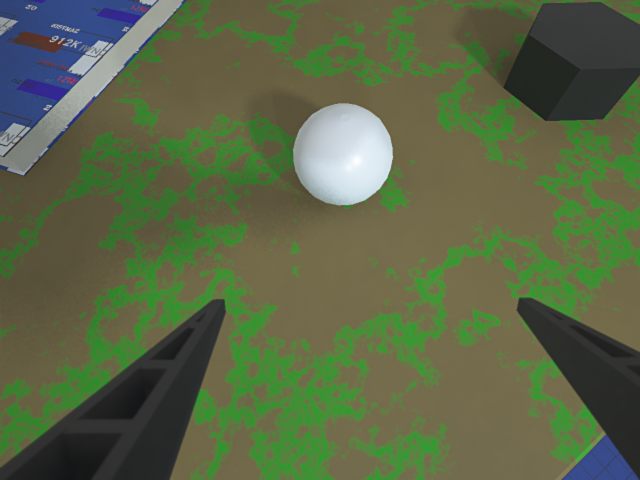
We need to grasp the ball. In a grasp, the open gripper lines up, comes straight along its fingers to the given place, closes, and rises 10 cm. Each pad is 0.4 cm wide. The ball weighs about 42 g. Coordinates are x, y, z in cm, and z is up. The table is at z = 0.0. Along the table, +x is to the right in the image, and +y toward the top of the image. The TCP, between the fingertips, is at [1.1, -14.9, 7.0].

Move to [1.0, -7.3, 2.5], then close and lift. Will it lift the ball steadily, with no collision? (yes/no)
no

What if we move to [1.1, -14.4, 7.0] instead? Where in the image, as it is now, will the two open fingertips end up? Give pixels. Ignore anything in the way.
[227, 289] and [513, 288]

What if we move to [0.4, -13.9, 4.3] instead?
[227, 304] and [461, 303]

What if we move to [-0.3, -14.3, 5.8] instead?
[195, 300] and [457, 299]

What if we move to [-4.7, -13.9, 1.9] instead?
[117, 323] and [321, 322]
